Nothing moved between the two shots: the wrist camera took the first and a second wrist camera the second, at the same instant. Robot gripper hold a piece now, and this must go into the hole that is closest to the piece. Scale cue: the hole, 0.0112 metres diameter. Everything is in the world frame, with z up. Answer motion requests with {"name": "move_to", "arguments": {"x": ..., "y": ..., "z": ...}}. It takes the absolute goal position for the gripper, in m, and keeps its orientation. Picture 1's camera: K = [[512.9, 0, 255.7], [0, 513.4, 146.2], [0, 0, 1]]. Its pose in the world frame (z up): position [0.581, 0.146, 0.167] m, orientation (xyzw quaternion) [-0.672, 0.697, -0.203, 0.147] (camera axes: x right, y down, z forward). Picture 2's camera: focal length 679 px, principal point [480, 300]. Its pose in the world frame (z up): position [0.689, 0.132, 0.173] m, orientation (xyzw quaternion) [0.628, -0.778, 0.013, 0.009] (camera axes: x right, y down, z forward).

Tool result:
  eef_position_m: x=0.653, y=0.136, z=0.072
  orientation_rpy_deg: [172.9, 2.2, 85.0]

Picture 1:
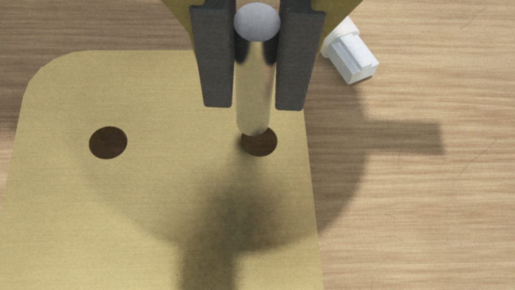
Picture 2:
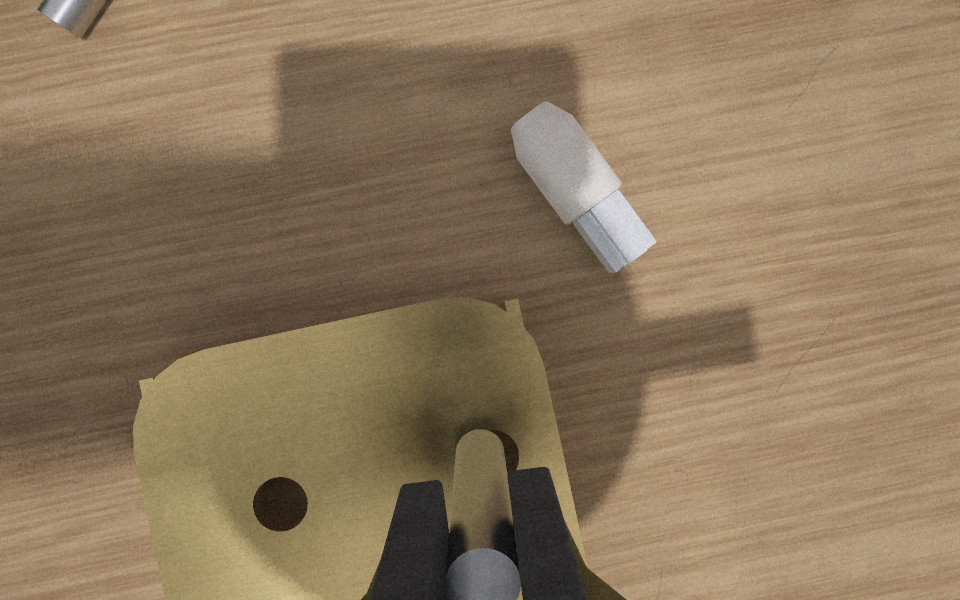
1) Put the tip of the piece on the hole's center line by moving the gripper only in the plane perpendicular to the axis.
{"name": "move_to", "arguments": {"x": 0.650, "y": 0.134, "z": 0.072}}

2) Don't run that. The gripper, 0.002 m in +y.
{"name": "move_to", "arguments": {"x": 0.653, "y": 0.138, "z": 0.072}}
